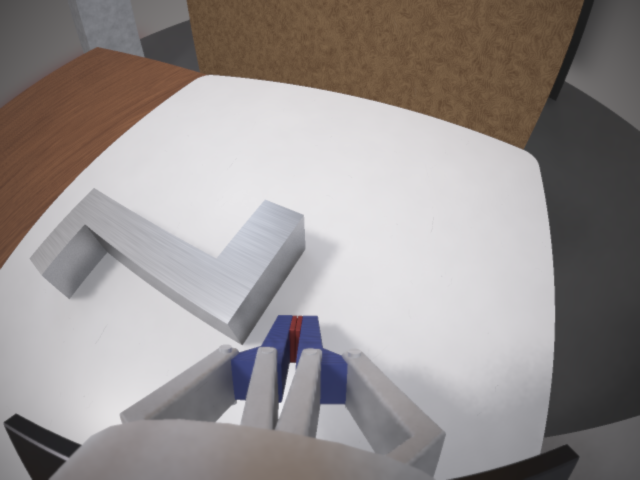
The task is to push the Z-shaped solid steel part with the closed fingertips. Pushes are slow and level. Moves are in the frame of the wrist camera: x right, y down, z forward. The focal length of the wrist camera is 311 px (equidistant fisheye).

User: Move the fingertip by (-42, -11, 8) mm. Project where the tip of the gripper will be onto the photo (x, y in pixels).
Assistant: (221, 304)

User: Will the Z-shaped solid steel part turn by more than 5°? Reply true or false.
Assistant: false
